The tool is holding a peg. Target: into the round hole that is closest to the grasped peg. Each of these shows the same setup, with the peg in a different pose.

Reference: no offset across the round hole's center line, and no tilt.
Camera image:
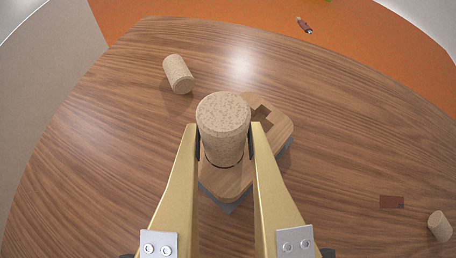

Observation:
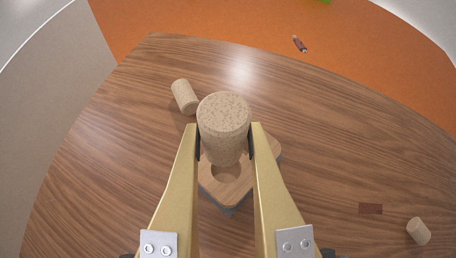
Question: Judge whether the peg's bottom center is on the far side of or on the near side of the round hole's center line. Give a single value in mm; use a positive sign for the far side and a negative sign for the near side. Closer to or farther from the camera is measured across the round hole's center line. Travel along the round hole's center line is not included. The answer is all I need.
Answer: 0.8
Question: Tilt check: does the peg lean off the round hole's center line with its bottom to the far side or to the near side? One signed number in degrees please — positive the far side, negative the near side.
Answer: 0

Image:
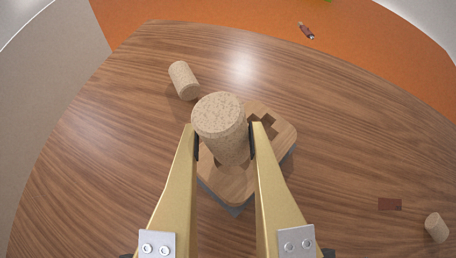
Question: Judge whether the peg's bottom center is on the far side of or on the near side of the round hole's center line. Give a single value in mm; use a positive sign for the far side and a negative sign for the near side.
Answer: 2.6
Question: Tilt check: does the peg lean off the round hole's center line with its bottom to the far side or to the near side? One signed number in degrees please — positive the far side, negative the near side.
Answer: 2

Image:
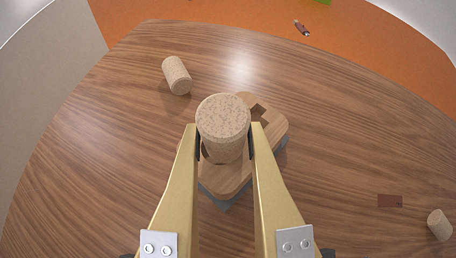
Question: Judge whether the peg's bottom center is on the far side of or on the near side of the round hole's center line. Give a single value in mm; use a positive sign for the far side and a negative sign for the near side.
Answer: 0.6
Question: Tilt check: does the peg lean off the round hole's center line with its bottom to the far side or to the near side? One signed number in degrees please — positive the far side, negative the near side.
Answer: 8
